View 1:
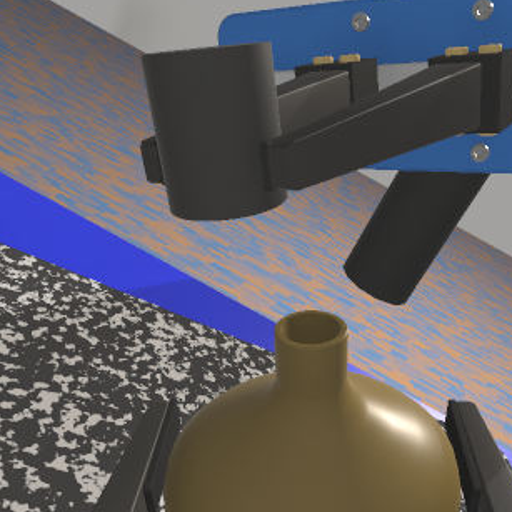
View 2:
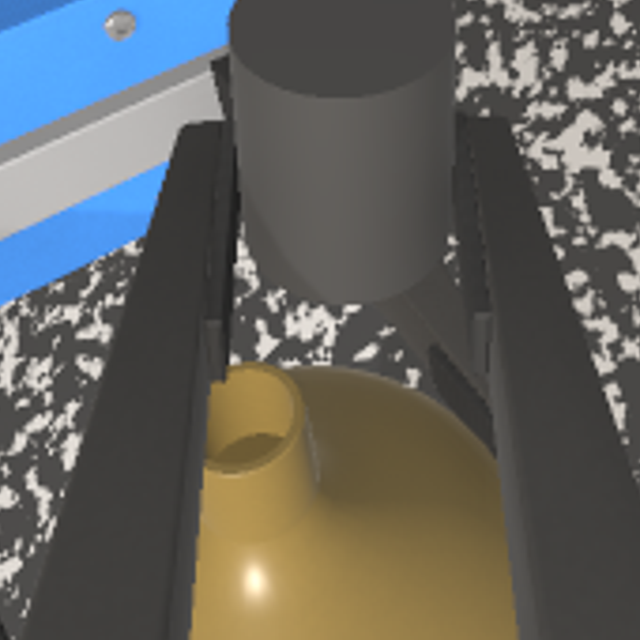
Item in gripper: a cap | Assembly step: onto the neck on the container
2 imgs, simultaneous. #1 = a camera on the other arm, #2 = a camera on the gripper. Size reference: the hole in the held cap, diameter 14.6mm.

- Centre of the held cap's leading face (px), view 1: (229, 203)
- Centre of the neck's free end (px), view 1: (311, 327)
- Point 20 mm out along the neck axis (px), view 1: (310, 218)
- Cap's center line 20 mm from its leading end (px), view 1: (209, 72)
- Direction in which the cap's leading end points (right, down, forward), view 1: [0.09, 0.92, 0.39]
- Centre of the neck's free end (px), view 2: (240, 415)
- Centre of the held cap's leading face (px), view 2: (346, 222)
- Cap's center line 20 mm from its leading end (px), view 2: (342, 52)
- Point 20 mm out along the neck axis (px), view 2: (204, 273)
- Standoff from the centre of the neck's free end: 21.3 mm
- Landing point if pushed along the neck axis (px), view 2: (372, 375)
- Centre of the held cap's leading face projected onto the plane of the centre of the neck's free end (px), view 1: (238, 317)
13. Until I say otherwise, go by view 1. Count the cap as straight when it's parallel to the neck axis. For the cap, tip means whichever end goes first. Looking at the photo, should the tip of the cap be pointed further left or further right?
It should be pointed further left.
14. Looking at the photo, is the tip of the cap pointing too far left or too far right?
It's pointing too far right.
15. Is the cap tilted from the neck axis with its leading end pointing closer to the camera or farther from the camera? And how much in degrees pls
Closer, 4°
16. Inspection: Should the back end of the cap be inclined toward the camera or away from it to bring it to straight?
The back end should be inclined 4° toward the camera.
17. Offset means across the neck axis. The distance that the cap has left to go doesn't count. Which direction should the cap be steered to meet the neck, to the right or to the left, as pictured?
It should be steered to the right.
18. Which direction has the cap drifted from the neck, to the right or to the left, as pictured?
It has drifted to the left.
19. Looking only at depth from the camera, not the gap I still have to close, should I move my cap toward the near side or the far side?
Toward the near side.
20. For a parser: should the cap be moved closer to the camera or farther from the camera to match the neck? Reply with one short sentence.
It should be moved closer to the camera.
